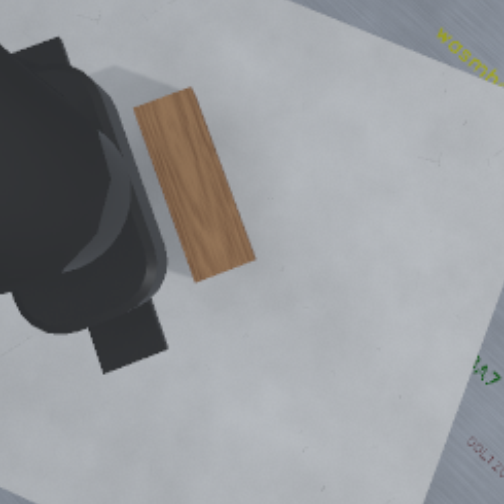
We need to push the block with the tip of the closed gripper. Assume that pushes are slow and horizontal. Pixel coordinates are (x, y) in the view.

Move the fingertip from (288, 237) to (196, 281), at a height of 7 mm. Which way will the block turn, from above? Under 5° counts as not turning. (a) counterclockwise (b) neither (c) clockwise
c
